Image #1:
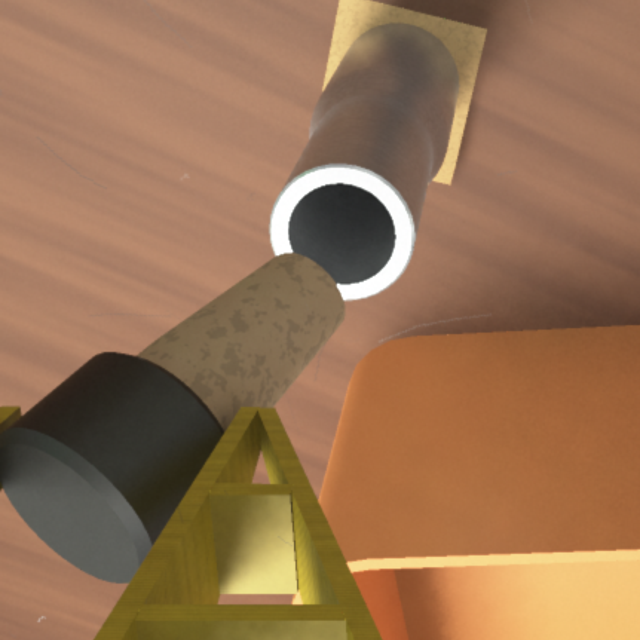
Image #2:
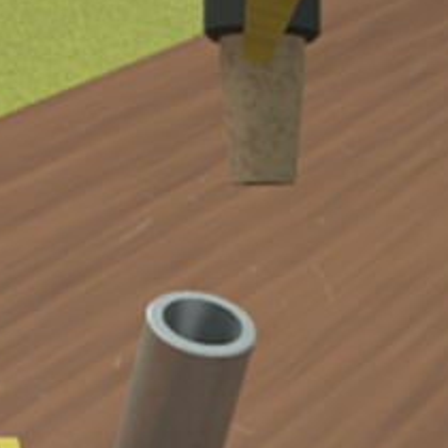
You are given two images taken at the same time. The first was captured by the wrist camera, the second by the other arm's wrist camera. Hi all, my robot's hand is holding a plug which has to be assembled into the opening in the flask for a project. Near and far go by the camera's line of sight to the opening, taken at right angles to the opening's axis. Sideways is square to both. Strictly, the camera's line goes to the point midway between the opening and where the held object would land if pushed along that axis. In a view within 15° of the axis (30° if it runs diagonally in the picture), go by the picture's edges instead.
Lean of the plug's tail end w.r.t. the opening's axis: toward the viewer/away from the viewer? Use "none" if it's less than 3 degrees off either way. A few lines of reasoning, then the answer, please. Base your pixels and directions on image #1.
Leading end at (306, 291)
30 mm back along its center line: (116, 469)
If it were straight, that would be at (255, 420)
The difference has a component of 122.0 px away from the viewer
At about 9.39 px/mm, that's 122.0 / 9.39 = 13.0 mm
Its tail end leans asin(13.0 / 30) = 26° that way, so its leading end points toward the viewer
Answer: Away

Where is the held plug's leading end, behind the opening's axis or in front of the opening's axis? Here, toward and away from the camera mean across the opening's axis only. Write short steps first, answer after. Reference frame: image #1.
Image #1: leading end at (306, 291), opening at (341, 234)
Image #2: leading end at (263, 183), opening at (202, 321)
Let g be the gap along the axis, d the offset away from image #1's camera, and s the offset to the right in image #1
s ≈ -1.4 mm
In image #1 it looks 7.2 mm out along the axis: 0.37 g + 0.93 d + 0.01 s = 7.2
In image #2 it looks 24.1 mm out along the axis: 0.84 g + 0.21 d - 0.5 s = 24.1
Solving: g = 28.8 mm, d = -3.7 mm
Answer: In front

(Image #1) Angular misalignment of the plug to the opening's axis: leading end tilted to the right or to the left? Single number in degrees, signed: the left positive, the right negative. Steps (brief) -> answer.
Leading end at (306, 291)
30 mm back along its center line: (116, 469)
If it were straight, that would be at (255, 420)
The difference has a component of 116.8 px to the left
At about 11.12 px/mm, that's 116.8 / 11.12 = 10.5 mm
Its tail end leans asin(10.5 / 30) = 20° that way, so its leading end points to the right
Answer: -20

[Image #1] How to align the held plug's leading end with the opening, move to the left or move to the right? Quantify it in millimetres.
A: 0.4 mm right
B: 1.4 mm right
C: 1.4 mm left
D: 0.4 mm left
B
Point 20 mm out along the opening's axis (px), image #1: (319, 293)
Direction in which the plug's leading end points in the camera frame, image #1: [0.49, -0.57, 0.66]
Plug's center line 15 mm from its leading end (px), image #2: (262, 90)
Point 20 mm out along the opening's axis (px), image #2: (229, 222)
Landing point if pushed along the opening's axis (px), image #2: (224, 327)
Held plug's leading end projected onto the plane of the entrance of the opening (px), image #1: (340, 207)

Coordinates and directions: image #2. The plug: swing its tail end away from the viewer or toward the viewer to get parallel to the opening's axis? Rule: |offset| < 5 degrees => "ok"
Toward
